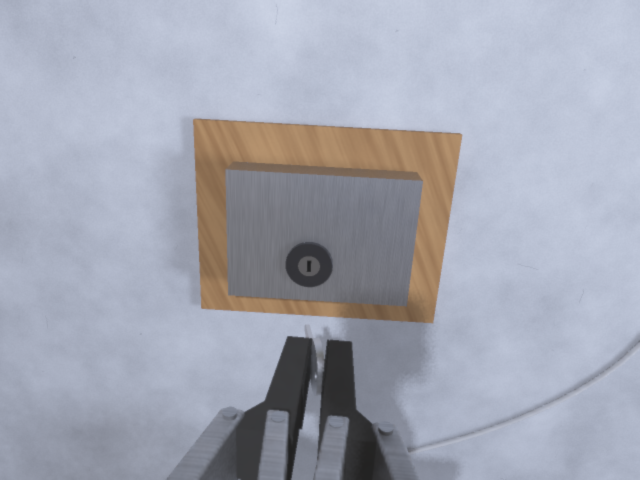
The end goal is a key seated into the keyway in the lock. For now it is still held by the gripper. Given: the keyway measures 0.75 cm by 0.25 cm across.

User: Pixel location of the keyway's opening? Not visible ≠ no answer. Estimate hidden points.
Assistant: (309, 266)
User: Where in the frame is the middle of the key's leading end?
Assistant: (306, 327)
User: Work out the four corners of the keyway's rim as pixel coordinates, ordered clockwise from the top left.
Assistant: (307, 260), (311, 260), (310, 272), (306, 271)
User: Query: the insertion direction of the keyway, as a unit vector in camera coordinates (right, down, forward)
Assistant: [0.04, -0.36, 0.93]
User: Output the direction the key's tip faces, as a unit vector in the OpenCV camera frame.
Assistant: [-0.17, -0.36, 0.92]
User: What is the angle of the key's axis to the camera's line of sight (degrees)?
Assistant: 33°
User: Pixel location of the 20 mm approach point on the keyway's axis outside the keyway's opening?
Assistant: (306, 281)
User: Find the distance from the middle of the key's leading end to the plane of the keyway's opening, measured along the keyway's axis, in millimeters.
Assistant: 69 mm
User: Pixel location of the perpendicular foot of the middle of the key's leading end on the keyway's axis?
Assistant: (300, 328)
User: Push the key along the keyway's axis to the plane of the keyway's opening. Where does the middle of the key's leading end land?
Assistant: (313, 265)
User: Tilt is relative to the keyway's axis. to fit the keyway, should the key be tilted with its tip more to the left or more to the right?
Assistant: right
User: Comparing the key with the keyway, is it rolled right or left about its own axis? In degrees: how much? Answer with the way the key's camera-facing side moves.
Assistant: 0°
